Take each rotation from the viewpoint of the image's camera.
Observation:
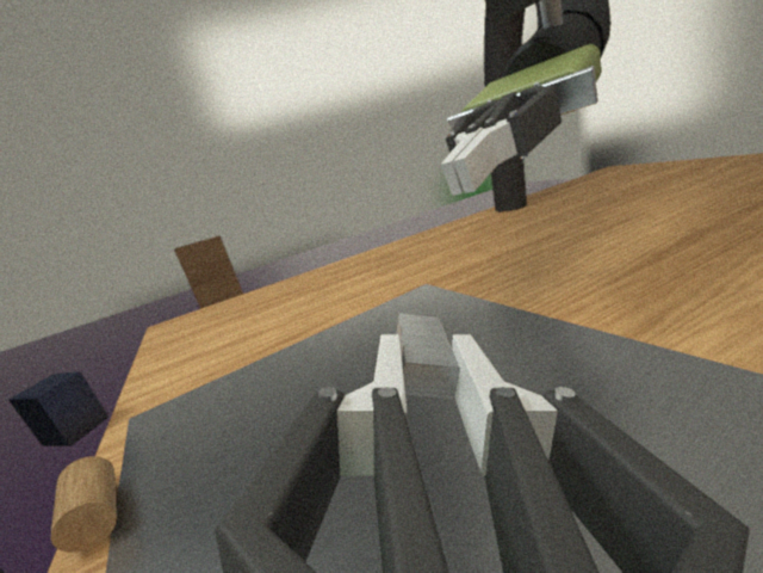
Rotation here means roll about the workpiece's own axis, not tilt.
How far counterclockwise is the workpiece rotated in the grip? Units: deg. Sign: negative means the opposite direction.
-6
